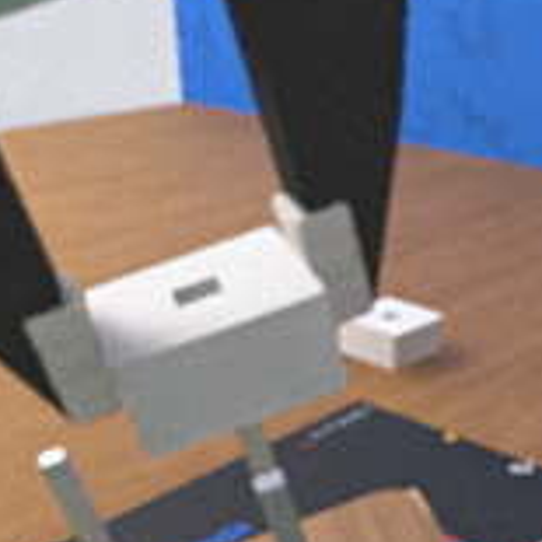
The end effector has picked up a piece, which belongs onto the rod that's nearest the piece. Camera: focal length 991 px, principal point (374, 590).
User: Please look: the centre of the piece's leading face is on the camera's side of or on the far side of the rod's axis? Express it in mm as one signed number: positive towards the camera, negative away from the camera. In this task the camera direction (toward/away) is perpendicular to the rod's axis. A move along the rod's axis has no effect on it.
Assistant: 0
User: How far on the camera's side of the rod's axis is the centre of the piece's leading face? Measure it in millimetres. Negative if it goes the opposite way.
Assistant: 0
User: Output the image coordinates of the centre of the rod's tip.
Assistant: (268, 481)
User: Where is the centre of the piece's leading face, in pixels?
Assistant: (229, 381)
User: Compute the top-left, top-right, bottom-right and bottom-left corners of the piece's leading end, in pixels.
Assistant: (121, 376), (297, 311), (352, 386), (148, 463)
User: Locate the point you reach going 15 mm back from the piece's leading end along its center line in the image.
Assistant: (203, 307)
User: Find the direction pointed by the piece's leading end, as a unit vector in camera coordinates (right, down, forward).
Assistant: [0.22, 0.74, 0.64]
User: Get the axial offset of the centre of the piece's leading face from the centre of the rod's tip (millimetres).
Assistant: 23 mm
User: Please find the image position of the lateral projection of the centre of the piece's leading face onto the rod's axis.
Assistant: (230, 381)
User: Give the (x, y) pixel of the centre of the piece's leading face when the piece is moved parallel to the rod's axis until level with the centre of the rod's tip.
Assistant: (267, 480)
